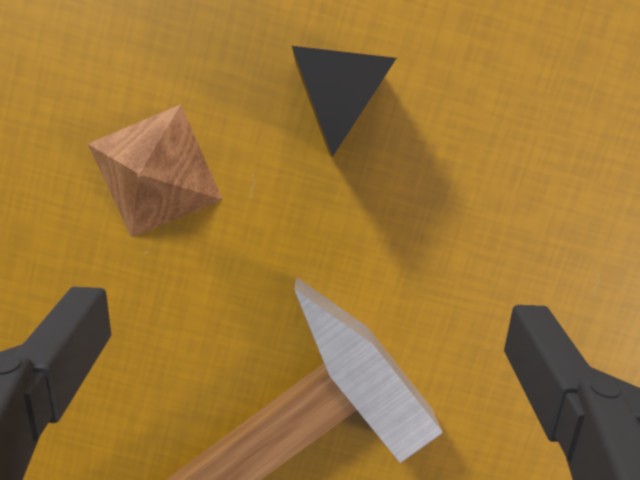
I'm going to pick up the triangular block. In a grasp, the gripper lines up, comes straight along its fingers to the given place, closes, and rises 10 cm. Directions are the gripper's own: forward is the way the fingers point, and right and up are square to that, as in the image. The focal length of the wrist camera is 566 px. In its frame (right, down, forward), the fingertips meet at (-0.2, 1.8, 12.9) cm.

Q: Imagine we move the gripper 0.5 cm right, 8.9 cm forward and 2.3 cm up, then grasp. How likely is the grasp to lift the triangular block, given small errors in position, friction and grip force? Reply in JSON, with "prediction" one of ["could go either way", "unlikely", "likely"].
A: {"prediction": "could go either way"}

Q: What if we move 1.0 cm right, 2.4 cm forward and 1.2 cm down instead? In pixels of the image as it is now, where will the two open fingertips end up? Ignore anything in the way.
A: (181, 304) and (510, 317)

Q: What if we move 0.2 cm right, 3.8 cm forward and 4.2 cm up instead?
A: (149, 98) and (498, 113)

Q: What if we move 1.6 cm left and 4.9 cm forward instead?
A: (114, 227) and (409, 239)
